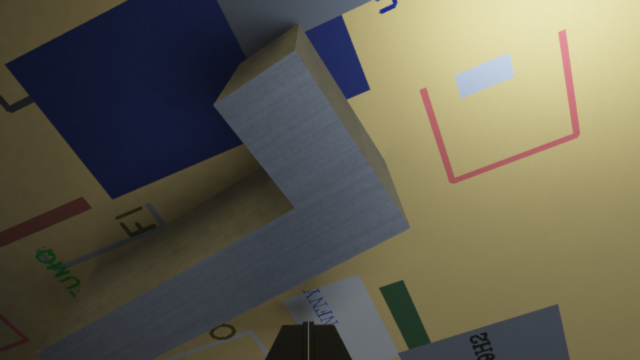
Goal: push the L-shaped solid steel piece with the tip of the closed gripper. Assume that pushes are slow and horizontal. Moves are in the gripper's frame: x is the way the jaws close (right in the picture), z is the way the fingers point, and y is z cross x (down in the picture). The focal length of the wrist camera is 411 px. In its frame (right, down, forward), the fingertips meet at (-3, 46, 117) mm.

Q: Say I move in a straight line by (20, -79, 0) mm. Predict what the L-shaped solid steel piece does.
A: It slides, and turns counterclockwise by about 25° (seen from above).

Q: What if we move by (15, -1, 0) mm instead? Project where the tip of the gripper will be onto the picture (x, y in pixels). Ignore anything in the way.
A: (359, 336)

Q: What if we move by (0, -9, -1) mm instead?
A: (308, 319)
